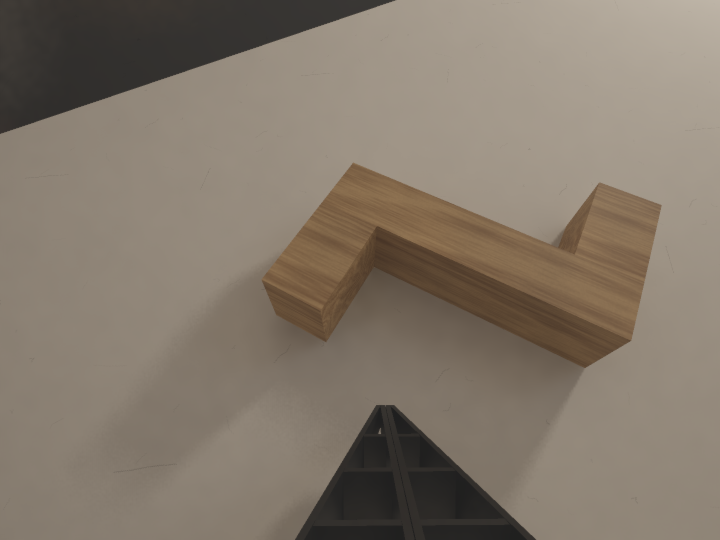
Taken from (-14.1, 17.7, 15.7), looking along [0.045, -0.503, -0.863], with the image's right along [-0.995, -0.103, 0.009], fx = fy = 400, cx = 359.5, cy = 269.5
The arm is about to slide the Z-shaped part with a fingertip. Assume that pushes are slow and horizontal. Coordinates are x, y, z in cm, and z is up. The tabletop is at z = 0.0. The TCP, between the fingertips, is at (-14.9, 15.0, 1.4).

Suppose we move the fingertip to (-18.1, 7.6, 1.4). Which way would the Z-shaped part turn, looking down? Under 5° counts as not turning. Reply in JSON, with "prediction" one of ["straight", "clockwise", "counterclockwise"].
{"prediction": "straight"}
